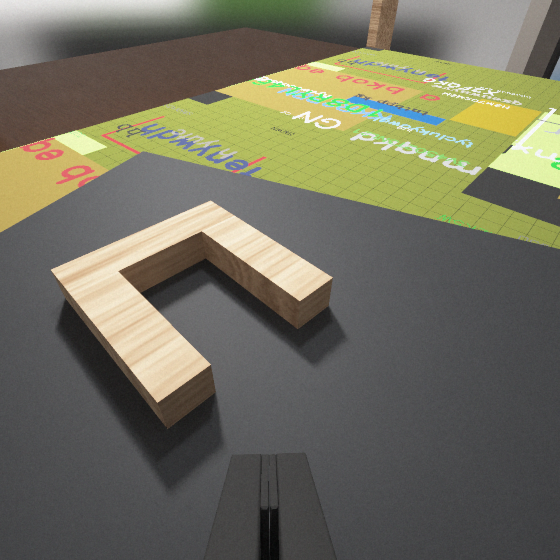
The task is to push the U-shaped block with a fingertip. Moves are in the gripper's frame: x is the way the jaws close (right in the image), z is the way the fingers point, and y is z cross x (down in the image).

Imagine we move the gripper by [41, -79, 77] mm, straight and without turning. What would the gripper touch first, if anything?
The U-shaped block

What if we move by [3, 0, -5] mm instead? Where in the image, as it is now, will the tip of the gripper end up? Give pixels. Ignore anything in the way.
[280, 497]
